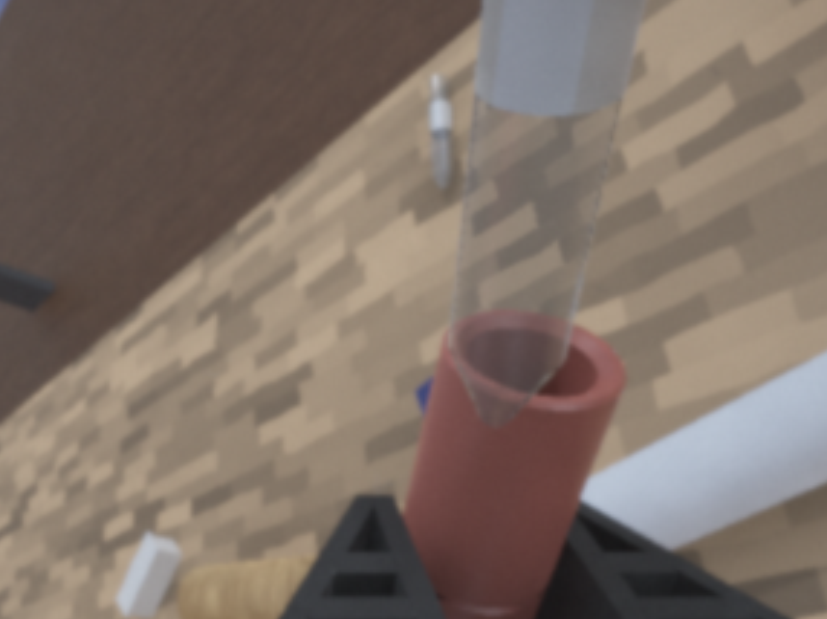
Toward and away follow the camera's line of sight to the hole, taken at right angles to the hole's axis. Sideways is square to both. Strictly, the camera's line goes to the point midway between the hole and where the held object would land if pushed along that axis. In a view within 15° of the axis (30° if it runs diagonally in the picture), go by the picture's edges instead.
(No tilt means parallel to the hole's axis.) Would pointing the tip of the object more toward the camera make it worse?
No
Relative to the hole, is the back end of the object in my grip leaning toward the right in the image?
No
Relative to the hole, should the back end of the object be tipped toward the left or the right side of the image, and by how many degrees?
Toward the right side, 5 degrees
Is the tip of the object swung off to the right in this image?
Yes.
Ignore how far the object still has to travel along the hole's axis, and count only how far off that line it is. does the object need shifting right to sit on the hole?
yes
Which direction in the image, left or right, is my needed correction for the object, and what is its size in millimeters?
Right, 1.4 mm
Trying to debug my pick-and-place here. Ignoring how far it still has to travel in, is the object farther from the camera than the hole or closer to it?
Closer
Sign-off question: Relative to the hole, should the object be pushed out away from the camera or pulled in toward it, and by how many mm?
Out away from the camera, 11.4 mm
